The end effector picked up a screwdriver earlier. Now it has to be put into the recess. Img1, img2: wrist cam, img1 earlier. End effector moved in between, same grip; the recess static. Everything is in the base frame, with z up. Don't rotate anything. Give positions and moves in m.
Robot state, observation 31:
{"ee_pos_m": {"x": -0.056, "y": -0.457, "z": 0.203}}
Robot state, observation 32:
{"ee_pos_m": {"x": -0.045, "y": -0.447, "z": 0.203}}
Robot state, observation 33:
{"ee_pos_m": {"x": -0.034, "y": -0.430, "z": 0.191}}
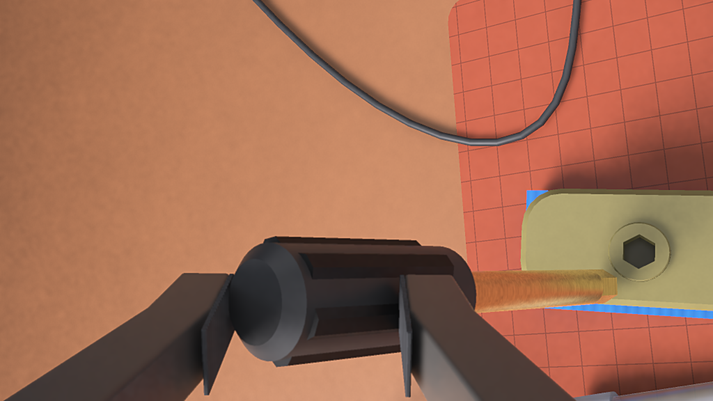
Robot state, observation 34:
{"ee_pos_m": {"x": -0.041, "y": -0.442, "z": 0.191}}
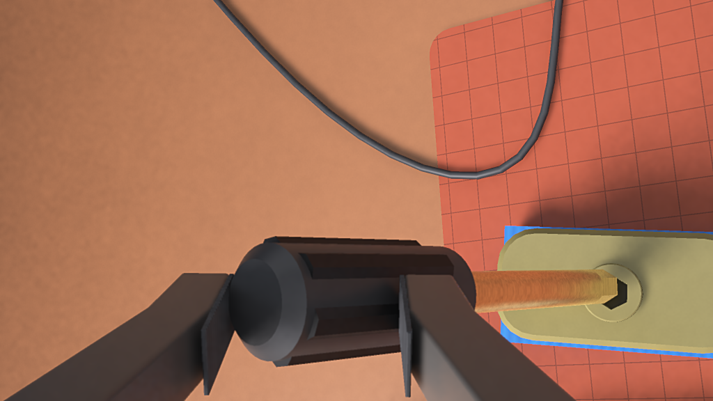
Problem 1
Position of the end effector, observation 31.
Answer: {"x": -0.056, "y": -0.457, "z": 0.203}
